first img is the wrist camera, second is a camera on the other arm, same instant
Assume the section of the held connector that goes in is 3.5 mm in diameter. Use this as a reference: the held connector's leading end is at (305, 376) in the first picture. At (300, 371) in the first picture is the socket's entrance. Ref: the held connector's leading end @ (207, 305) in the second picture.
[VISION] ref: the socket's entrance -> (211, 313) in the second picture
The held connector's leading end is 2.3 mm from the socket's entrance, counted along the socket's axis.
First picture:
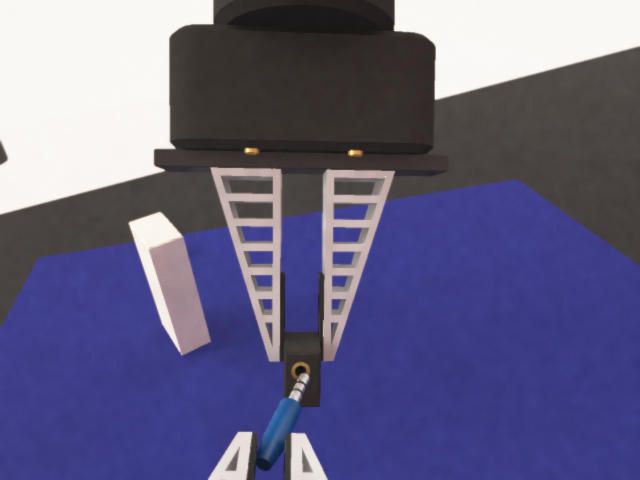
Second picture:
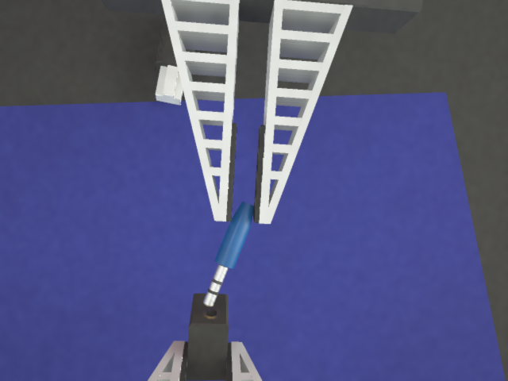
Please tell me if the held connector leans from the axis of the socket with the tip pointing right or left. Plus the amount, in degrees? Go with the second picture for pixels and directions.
left, 19°
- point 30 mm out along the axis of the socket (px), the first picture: (302, 418)
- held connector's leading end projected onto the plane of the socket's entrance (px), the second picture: (207, 311)
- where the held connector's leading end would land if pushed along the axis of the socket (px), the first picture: (304, 373)
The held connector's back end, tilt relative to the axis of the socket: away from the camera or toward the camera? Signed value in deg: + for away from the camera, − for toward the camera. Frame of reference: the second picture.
16
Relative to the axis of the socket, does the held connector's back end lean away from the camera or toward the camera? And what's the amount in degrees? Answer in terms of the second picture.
away, 16°
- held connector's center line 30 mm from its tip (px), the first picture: (270, 448)
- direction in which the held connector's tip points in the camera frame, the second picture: [-0.38, 0.92, -0.07]
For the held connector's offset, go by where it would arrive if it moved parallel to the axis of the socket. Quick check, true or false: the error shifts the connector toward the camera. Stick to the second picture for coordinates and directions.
False
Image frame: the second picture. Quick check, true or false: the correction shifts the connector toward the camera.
True
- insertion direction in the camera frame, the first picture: [-0.06, -0.13, 0.99]
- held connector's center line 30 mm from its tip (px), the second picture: (242, 218)
